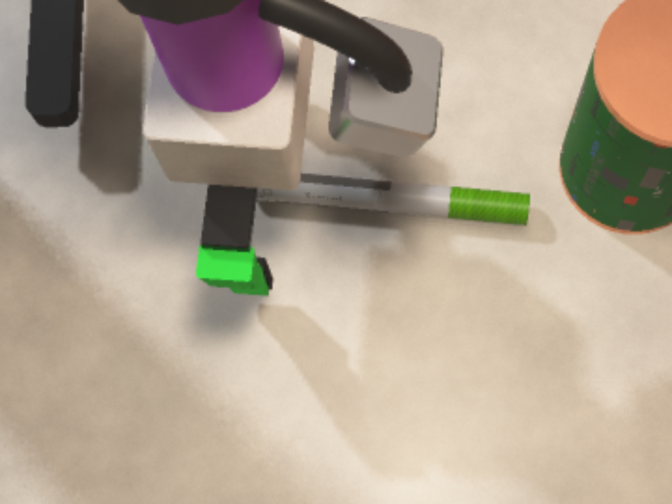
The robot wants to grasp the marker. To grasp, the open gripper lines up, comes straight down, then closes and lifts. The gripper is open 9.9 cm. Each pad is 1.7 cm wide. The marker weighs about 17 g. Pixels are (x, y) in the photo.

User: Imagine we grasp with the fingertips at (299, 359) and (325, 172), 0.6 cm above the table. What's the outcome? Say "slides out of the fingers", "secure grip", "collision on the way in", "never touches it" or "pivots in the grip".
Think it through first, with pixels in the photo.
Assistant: Way in: clear.
The fingers overlap it by 1.1 cm from their tips.
Width at the pads: 2.4 cm
Once gripped, the pads press on it head-on.
Weight: about 17 g
Center of mass: (391, 196), 3.5 cm horizontally from the middle of where it's gripped
The pads can hold that.
Answer: secure grip
